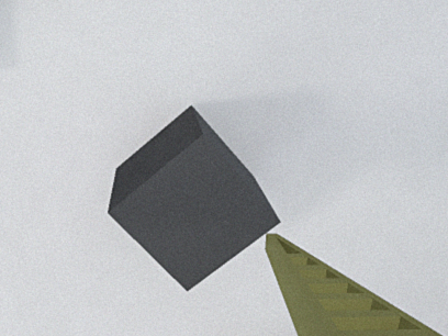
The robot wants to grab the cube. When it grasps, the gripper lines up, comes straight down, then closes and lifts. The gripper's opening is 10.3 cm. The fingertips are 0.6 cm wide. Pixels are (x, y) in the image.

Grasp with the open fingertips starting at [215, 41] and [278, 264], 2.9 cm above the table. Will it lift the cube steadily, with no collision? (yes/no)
no
